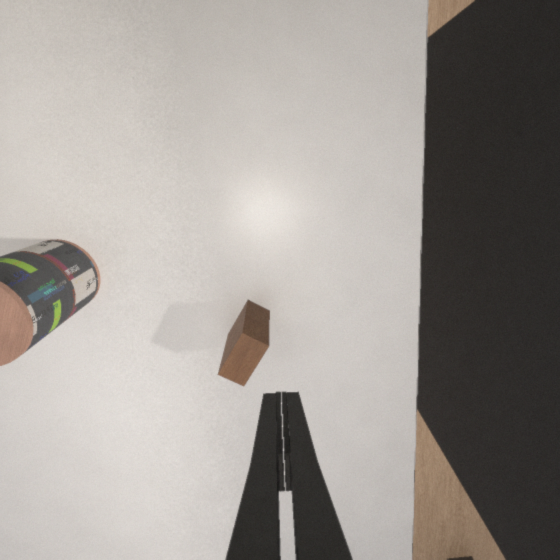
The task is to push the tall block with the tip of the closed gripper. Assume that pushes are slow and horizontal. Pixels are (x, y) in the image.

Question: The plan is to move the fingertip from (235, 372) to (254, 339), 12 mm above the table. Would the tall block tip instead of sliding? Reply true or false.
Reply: false
